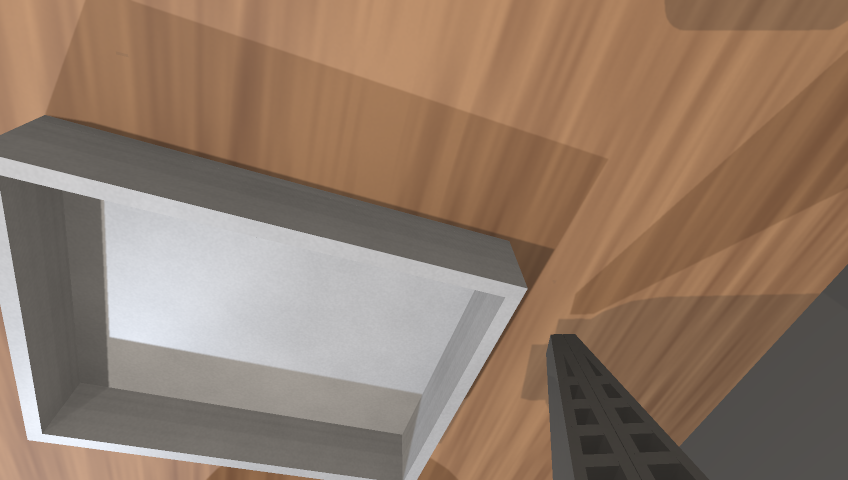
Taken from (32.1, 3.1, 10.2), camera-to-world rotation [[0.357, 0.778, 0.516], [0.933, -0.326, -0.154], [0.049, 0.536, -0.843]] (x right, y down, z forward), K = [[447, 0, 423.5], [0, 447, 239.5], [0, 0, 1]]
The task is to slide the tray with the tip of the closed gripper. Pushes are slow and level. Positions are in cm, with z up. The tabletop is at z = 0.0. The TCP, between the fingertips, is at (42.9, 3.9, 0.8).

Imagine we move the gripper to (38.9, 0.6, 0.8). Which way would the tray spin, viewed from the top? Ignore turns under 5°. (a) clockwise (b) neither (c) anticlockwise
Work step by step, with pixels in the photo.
The push goes from (560, 343) to (408, 280).
In the photo, it goes mostly left.
The center of mass is at (268, 331). Projected to the push's height, it's at (267, 335).
The push's line passes above the center of mass.
Pushing left, above the center of mass, turns it counterclockwise.
Answer: c

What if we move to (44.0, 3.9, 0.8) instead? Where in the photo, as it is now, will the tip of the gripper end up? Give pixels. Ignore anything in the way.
(567, 366)
